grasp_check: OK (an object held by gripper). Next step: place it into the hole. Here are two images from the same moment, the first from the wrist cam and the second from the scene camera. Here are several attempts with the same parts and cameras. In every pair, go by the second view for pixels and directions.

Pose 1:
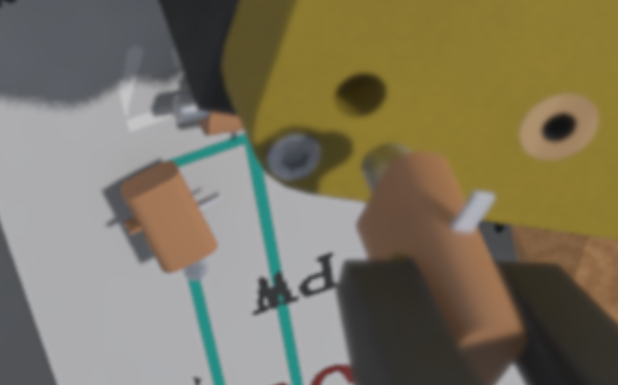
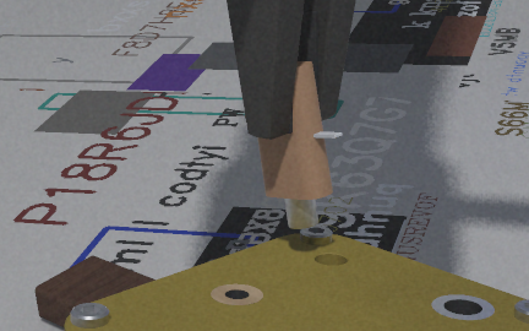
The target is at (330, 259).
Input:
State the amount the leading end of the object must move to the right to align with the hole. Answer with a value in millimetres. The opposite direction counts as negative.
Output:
+5.0

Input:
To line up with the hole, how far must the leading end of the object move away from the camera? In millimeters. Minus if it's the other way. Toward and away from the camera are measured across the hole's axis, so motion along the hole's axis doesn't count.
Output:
-0.7

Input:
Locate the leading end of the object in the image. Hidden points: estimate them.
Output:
(303, 224)

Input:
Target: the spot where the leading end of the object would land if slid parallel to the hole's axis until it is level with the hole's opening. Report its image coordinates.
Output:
(302, 256)

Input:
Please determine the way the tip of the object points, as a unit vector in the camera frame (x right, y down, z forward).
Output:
[0.15, 0.98, 0.15]

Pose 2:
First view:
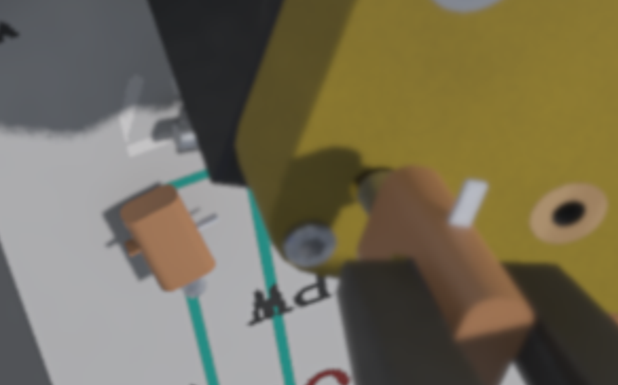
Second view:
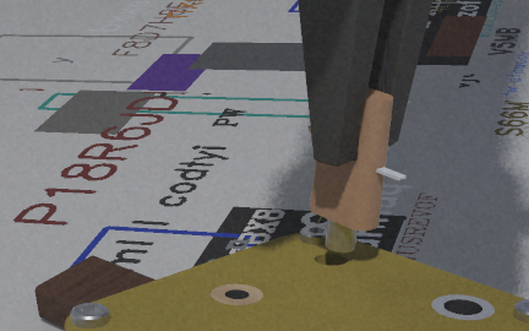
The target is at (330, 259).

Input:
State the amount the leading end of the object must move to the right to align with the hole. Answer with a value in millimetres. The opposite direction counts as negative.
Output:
-1.4

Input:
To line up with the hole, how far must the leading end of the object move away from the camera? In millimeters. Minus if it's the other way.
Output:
+0.3

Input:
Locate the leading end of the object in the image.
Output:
(339, 246)

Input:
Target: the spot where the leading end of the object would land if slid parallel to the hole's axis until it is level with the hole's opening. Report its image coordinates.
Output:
(339, 260)

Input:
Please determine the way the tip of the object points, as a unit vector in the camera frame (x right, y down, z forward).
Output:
[-0.09, 0.96, 0.28]

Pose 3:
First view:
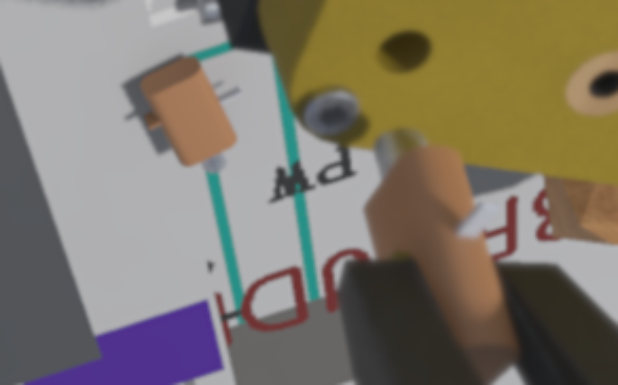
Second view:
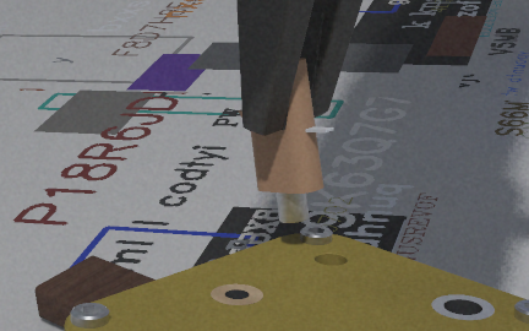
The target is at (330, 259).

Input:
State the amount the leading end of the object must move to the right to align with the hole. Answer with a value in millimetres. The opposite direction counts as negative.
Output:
+6.6

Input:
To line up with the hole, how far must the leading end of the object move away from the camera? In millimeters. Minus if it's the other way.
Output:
-4.2

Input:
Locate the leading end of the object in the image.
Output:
(294, 219)

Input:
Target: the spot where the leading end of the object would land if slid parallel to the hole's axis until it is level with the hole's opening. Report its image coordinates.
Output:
(293, 248)

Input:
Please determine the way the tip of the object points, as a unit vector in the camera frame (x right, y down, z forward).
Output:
[0.13, 0.98, 0.12]

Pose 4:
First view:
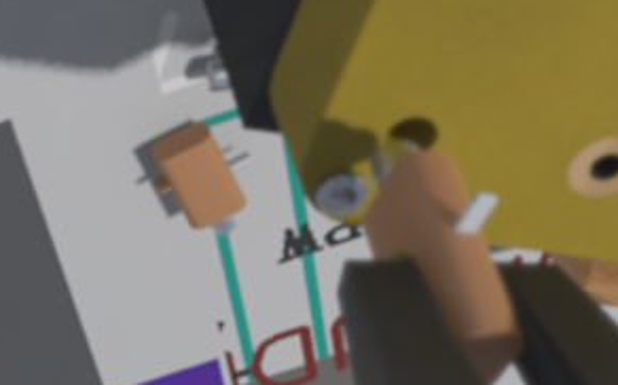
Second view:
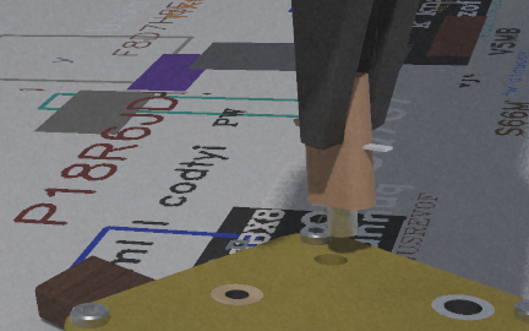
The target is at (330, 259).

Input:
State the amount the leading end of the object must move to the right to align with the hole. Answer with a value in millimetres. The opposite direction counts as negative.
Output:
-1.9

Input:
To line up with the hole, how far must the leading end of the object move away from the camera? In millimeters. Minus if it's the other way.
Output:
-2.4

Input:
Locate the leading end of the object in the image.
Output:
(343, 233)

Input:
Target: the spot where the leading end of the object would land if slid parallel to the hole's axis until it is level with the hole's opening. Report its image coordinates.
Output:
(342, 254)

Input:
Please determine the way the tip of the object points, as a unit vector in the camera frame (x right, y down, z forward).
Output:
[0.07, 0.98, 0.17]

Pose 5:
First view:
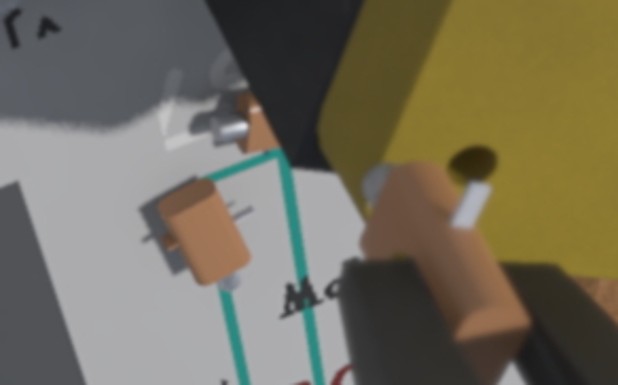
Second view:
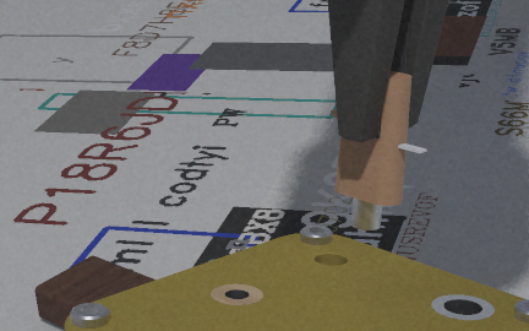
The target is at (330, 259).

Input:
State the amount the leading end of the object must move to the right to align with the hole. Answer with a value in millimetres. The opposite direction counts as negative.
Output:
-5.8

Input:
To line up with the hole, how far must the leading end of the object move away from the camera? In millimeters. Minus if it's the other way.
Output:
-9.2

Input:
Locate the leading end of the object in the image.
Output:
(365, 226)

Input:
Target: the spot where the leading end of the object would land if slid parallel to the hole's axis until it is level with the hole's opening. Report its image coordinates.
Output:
(364, 242)

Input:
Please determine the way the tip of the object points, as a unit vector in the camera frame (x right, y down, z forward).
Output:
[-0.06, 0.98, 0.20]
